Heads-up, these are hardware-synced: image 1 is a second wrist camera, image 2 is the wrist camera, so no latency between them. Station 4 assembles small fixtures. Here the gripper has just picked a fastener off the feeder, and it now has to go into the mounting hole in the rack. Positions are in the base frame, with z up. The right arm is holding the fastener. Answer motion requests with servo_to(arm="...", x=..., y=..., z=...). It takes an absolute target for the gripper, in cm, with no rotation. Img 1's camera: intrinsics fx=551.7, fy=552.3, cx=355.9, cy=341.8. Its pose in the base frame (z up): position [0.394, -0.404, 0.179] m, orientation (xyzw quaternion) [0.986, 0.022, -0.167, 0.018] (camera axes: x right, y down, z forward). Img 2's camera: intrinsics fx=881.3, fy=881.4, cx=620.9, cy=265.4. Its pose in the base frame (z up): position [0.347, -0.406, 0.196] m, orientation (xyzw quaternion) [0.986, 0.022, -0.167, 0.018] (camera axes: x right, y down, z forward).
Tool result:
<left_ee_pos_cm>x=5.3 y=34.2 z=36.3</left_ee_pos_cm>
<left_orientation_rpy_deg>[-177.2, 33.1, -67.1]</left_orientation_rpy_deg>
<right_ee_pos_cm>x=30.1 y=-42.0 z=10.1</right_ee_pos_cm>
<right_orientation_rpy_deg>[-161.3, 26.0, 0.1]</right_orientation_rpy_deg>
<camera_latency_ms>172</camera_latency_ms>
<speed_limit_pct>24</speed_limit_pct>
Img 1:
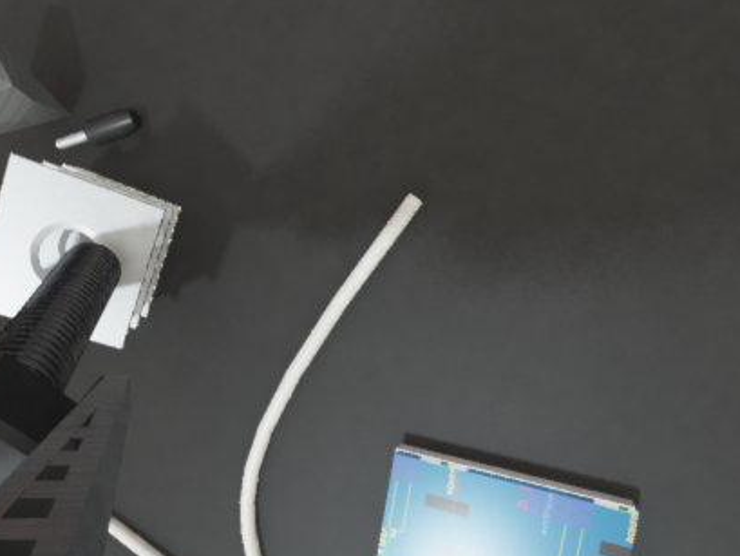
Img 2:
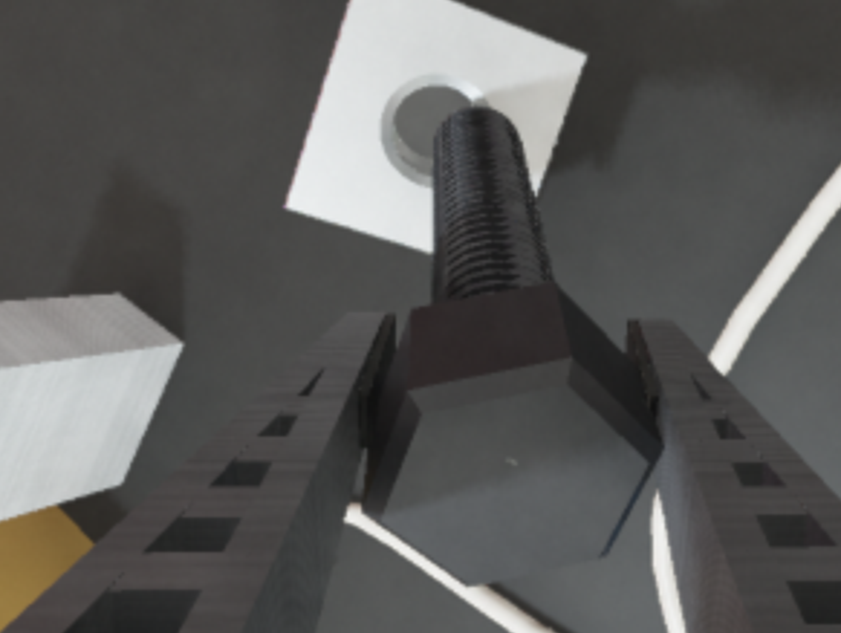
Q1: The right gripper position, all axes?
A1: x=30.1 y=-42.0 z=10.1
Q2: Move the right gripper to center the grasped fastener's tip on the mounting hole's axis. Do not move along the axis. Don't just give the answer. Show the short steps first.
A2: Now at x=30.1 y=-42.0 z=10.1
Move by x=-0.5 y=0.2 z=0.4
x: 30.1 - 0.5 = 29.6
y: -42.0 + 0.2 = -41.8
z: 10.1 + 0.4 = 10.5
So: servo_to(arm="right", x=29.6, y=-41.8, z=10.5)
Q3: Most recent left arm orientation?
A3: [-177.2, 33.1, -67.1]
